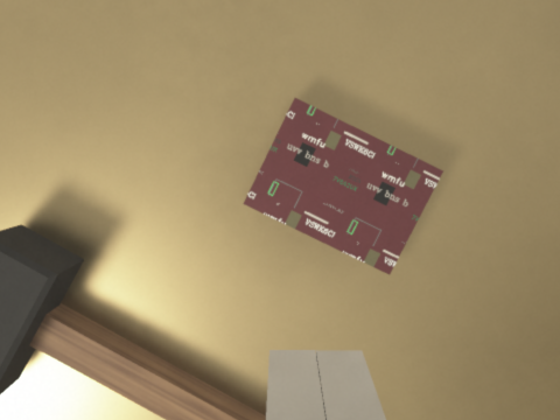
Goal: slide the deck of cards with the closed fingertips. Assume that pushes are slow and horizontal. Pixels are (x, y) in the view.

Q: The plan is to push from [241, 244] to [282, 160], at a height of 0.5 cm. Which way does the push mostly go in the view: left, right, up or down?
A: up

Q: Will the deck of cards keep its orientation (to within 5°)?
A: No.
